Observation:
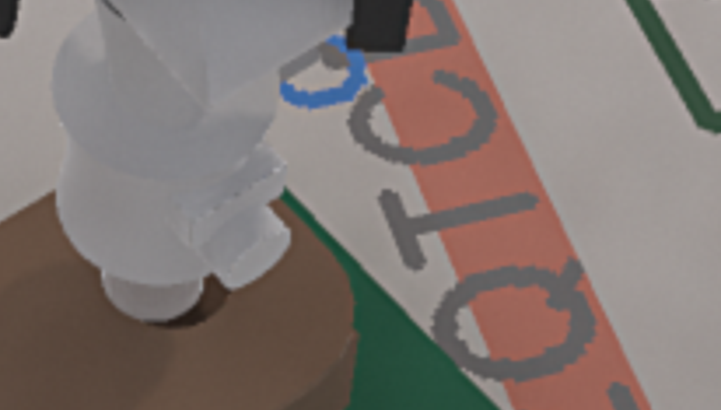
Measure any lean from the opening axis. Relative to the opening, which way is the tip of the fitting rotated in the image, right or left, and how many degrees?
Left, 3 degrees
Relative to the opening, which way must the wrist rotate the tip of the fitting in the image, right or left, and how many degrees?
Right, 3 degrees
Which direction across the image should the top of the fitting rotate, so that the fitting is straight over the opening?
Left
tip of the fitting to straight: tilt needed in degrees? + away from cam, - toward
-5°
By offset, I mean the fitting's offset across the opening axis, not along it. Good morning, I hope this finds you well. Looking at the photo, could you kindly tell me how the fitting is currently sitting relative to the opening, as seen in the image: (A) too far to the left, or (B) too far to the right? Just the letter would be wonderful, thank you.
A
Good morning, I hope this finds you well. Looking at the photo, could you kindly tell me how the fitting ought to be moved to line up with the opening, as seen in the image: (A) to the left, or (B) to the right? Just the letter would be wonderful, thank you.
B
